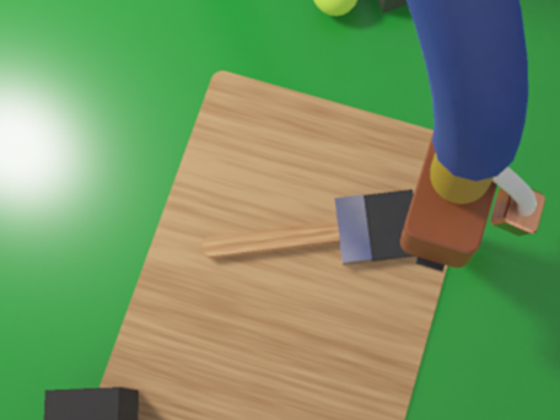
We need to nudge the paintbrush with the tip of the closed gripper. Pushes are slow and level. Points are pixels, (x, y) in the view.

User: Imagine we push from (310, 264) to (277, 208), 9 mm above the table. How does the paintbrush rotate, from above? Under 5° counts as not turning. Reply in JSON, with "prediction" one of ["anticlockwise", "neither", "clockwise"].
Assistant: {"prediction": "clockwise"}
